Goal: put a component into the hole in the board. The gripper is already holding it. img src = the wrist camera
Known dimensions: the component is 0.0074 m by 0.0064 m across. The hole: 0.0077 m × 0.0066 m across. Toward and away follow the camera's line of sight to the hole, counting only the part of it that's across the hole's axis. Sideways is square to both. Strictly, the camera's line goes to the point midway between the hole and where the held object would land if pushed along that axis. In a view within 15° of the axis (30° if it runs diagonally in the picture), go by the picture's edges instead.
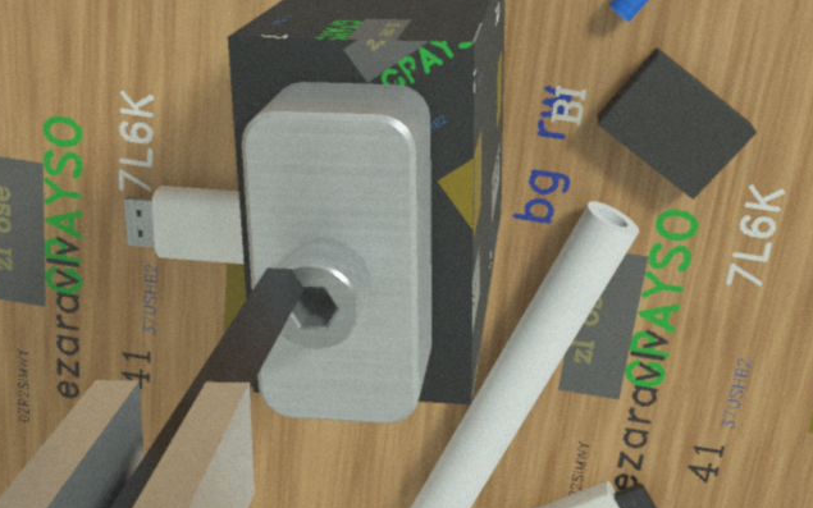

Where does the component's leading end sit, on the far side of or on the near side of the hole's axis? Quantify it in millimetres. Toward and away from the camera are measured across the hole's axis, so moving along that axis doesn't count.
1 mm to the near side
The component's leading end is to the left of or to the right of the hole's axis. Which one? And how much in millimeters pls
6 mm left
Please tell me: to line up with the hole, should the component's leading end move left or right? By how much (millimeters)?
6 mm right
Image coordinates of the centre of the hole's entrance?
(312, 307)
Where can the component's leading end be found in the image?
(281, 286)
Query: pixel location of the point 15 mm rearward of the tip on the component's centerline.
(252, 334)
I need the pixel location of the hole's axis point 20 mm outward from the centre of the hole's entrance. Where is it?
(276, 377)
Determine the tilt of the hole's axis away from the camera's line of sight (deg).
30
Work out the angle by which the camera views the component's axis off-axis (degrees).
30
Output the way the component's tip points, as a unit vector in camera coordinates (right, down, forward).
[0.10, -0.32, 0.94]
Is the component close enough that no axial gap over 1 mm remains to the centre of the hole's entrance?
yes
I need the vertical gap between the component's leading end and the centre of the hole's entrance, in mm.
0
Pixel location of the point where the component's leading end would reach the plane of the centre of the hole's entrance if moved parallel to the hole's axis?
(281, 285)
